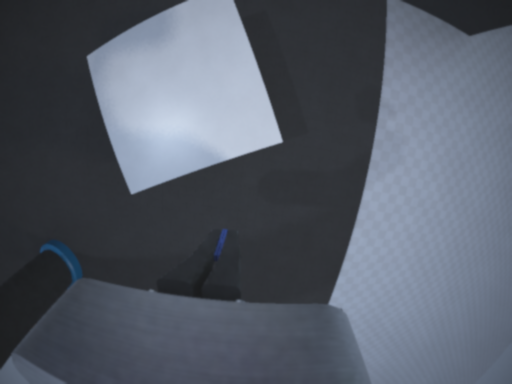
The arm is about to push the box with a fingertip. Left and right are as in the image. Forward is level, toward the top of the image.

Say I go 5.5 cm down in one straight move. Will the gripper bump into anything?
No.
